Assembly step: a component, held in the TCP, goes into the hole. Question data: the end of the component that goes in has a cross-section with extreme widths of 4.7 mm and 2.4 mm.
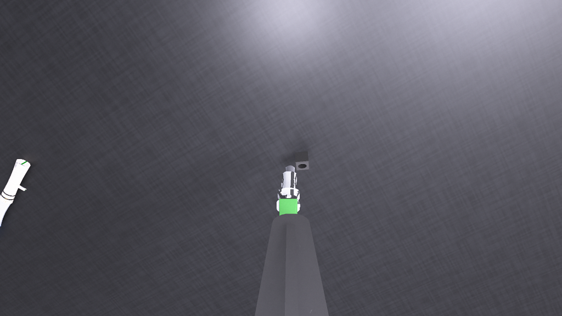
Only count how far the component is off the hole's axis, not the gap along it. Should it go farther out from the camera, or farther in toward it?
Farther out from the camera, 7.3 mm.
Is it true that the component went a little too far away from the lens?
No
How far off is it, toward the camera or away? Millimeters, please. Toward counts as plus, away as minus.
+7.3 mm
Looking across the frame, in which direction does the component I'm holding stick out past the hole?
To the left.
